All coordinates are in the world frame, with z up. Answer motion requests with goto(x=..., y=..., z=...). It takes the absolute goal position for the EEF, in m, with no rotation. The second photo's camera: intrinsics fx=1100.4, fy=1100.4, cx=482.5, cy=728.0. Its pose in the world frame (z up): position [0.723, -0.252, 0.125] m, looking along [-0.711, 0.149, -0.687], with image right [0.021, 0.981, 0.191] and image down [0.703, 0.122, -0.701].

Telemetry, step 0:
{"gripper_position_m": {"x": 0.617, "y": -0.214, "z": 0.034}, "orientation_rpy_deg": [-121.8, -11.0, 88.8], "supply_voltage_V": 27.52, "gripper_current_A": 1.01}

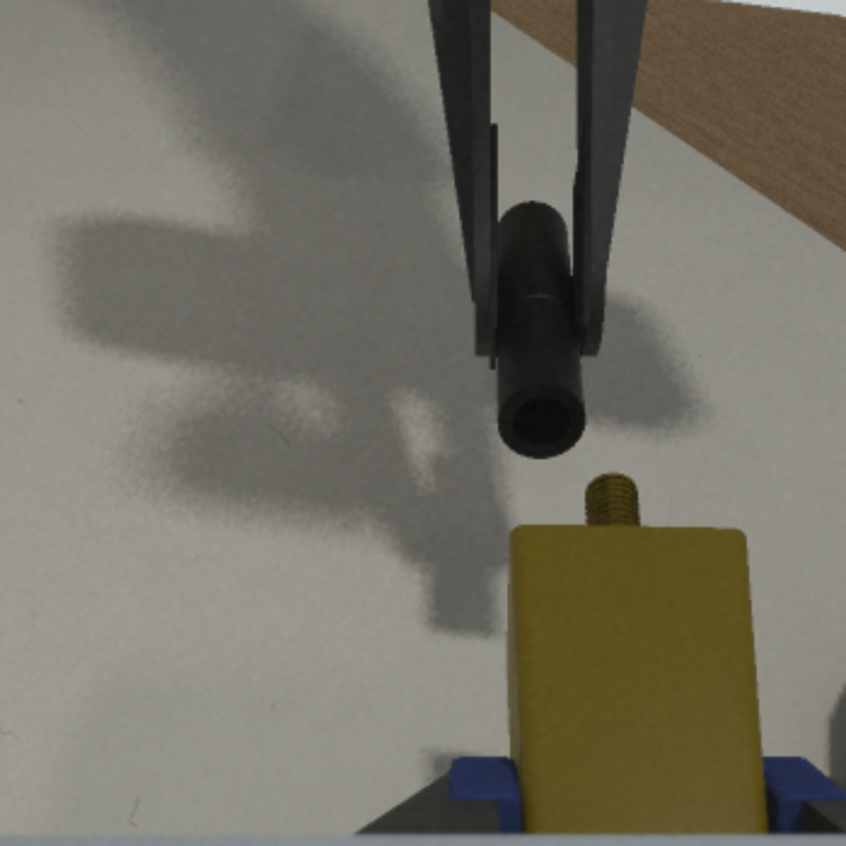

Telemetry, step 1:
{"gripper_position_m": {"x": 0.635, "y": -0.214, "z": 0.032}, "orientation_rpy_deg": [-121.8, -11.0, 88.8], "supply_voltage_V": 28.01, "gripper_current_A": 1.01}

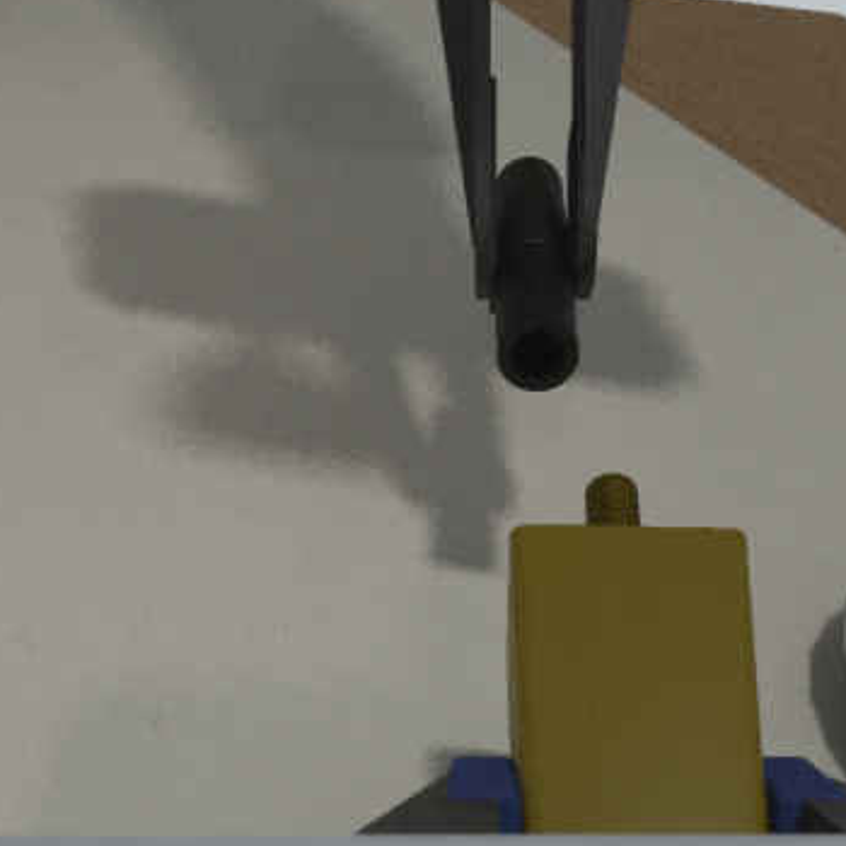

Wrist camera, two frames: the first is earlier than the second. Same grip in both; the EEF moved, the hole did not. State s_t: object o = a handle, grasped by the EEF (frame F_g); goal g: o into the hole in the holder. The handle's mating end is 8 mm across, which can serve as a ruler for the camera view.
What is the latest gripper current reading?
1.01 A

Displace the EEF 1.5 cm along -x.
goto(x=0.620, y=-0.214, z=0.032)
